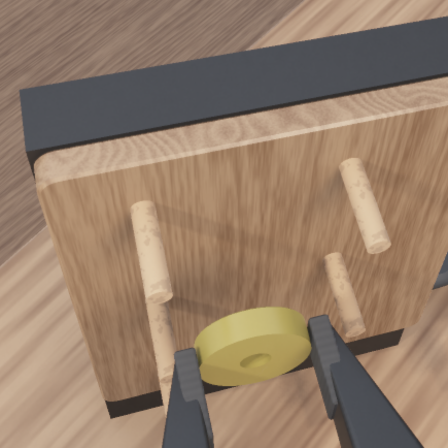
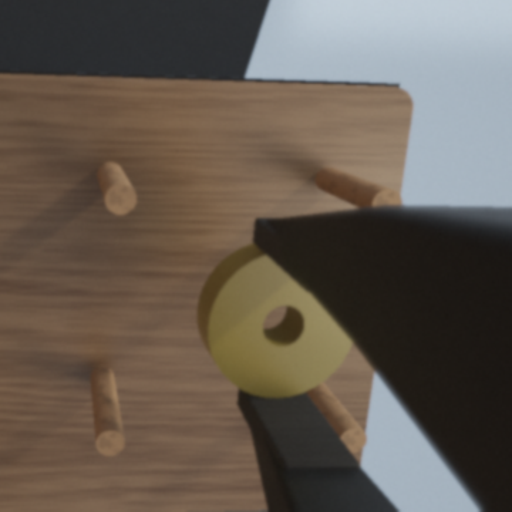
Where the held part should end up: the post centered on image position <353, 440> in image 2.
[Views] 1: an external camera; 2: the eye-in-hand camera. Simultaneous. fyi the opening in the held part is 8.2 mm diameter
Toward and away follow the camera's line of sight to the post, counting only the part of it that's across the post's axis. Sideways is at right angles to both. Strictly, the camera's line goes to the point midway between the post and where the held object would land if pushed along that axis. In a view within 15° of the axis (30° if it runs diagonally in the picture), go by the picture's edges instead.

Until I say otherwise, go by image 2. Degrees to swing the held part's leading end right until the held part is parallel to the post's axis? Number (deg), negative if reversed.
3.5
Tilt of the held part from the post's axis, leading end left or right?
left
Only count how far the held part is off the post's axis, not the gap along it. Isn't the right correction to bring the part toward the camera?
No
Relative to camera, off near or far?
Near
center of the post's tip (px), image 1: (379, 247)
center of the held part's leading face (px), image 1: (250, 333)
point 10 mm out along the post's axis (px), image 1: (392, 284)
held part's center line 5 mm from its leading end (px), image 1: (253, 351)
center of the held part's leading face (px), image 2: (266, 309)
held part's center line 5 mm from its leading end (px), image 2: (278, 320)
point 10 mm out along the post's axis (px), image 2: (380, 474)
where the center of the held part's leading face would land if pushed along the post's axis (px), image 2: (259, 300)
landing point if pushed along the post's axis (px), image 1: (246, 318)
